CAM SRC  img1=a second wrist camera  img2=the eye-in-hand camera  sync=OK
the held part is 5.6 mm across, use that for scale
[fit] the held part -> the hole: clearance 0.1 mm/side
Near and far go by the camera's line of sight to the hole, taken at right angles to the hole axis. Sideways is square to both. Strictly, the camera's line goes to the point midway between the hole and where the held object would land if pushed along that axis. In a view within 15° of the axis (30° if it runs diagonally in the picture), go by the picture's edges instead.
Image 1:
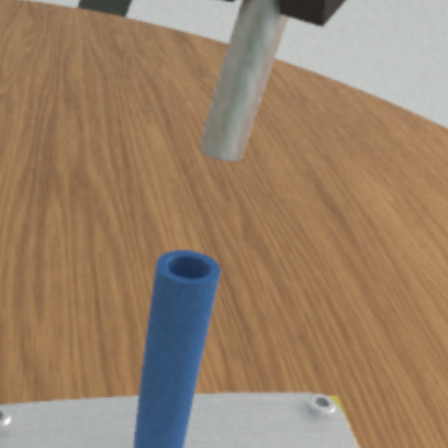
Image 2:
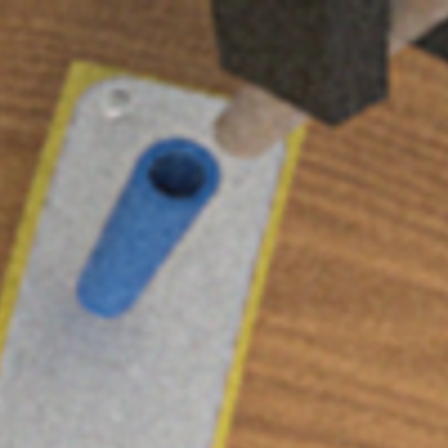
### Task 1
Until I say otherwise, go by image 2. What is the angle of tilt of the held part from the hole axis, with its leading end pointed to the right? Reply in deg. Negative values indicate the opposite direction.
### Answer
-4
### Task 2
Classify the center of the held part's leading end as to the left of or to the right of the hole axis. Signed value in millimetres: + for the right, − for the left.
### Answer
2.8
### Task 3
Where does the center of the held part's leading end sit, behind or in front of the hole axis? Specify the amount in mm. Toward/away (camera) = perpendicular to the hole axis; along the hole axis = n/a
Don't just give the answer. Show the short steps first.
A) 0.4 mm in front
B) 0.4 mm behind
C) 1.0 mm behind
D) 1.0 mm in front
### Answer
Image 2: leading end at [242, 132], hole at [178, 174]
Image 1: leading end at [220, 154], hole at [188, 266]
Let g be the gap along the axis, d the offset away from image 2's camera, and s the offset to the right in image 2
s ≈ 2.8 mm
In image 2 it looks 6.0 mm out along the axis: 0.43 g + 0.9 d - 0.02 s = 6.0
In image 1 it looks 15.2 mm out along the axis: 0.85 g + 0.01 d + 0.53 s = 15.2
Solving: g = 16.1 mm, d = -1.0 mm
Final answer: D
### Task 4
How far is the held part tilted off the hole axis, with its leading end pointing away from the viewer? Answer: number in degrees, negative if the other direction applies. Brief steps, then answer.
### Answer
Leading end at [242, 132]
10 mm back along its center line: [283, 95]
If it were straight, that would be at [278, 86]
The difference has a component of 5.3 px toward the viewer
At about 10.26 px/mm, that's 5.3 / 10.26 = 0.5 mm
Its rear end leans asin(0.5 / 10) = 3° that way, so its leading end points away from the viewer
Final answer: 3
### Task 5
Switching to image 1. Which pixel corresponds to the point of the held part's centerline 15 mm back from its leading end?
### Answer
[253, 45]
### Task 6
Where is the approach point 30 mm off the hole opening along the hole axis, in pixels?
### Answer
[233, 57]
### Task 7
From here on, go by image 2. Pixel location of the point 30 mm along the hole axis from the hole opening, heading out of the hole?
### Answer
[269, 40]
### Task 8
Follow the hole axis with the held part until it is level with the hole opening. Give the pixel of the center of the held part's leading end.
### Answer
[197, 194]
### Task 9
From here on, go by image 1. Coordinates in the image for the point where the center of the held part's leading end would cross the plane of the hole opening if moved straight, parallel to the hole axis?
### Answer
[198, 257]
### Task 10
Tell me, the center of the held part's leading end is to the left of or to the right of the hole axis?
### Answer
right
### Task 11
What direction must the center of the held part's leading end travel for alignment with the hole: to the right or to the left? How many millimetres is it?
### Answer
1.0 mm left
